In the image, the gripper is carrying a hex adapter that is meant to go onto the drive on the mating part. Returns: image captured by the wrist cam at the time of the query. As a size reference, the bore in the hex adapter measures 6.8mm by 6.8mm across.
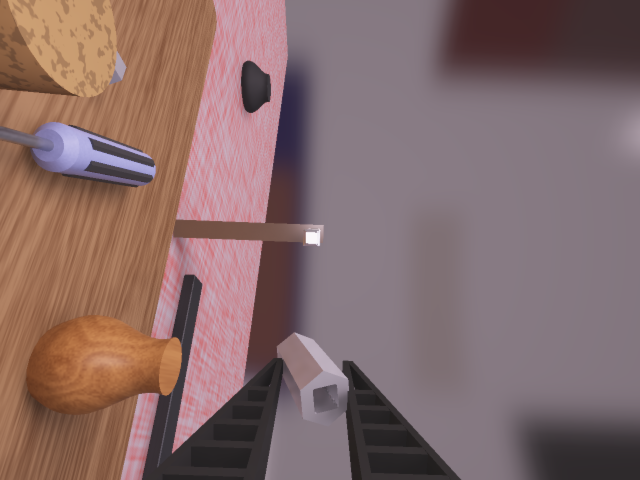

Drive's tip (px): (311,237)
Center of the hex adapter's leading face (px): (295,353)
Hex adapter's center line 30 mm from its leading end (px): (321,391)
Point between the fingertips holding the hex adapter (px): (312,365)
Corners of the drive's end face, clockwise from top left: (304,230), (318,231), (317,245), (304,244)
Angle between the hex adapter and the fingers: 18°
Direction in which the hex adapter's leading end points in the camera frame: [-0.30, -0.05, 0.95]
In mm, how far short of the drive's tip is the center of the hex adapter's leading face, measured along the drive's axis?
Hard to tell when looking along the axis: about 8 to 22 mm. A side view would settle it.
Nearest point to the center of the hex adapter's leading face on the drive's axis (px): (310,238)
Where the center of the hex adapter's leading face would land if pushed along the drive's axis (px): (297,343)
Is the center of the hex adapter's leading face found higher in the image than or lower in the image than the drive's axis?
Lower
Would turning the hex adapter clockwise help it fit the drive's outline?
Yes.
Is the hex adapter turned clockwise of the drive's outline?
No.
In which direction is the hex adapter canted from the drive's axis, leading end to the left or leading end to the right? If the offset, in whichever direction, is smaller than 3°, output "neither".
Left
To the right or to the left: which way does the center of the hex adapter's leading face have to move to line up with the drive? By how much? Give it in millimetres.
Right, 5.3 mm
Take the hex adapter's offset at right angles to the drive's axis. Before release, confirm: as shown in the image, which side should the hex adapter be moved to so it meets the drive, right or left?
Right
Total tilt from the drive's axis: 17°
